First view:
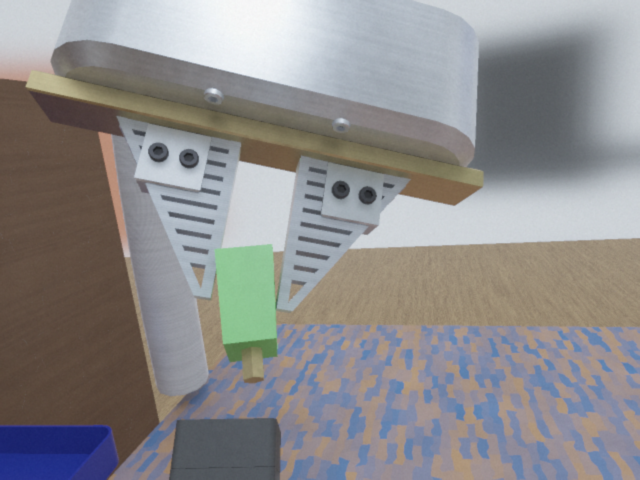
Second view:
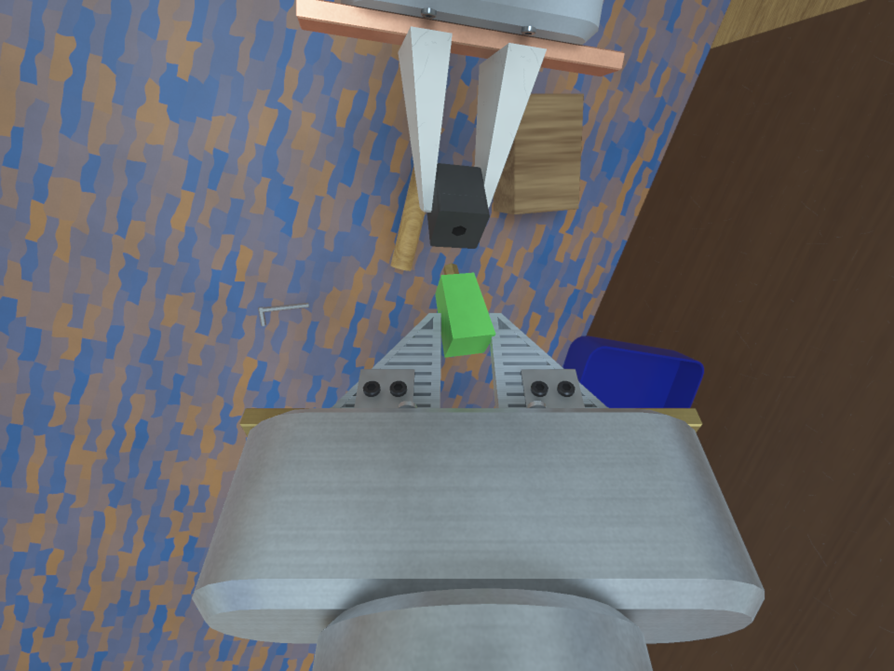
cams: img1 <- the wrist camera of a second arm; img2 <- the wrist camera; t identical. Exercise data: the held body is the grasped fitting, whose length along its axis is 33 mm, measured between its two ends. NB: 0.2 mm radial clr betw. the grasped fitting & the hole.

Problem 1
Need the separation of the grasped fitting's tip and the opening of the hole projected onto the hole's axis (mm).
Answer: 11 mm
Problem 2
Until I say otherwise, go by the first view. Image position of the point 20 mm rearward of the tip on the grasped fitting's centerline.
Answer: (249, 304)
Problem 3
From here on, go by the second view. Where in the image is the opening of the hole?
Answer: (459, 231)
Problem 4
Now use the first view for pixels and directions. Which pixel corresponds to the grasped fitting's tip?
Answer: (253, 380)
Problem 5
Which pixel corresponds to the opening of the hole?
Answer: (233, 426)
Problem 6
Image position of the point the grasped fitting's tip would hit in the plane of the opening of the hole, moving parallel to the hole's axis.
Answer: (251, 431)
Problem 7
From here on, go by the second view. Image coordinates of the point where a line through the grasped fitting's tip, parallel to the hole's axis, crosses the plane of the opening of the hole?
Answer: (447, 243)
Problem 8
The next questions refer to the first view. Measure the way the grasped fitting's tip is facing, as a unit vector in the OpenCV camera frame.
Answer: [0.14, 0.83, -0.53]
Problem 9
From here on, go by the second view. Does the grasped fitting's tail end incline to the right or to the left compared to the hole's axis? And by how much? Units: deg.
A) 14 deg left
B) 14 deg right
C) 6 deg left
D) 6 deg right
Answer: D
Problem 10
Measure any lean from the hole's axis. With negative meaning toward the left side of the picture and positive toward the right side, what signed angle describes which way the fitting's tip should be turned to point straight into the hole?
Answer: +6°
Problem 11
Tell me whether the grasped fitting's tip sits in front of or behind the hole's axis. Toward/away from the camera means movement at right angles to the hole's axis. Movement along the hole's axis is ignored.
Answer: behind
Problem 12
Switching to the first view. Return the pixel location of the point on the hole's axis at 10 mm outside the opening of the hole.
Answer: (236, 378)
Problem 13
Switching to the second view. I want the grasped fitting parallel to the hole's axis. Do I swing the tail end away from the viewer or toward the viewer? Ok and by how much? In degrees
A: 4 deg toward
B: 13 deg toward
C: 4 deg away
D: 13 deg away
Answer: A
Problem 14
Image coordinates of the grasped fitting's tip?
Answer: (450, 267)
